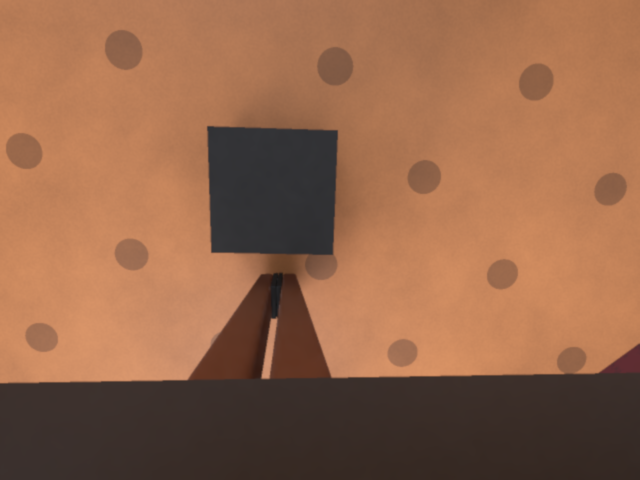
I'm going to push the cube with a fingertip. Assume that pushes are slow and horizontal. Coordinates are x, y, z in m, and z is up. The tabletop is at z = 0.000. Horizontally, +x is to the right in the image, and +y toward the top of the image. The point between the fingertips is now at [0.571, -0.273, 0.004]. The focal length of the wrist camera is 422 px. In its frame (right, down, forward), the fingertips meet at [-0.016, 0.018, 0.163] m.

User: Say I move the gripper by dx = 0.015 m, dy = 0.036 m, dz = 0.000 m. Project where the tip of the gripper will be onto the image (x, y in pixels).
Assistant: [318, 194]

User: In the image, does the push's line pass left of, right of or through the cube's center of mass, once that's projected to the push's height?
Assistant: Right of it

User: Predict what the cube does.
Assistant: It slides, and turns counterclockwise by about 20° (seen from above).
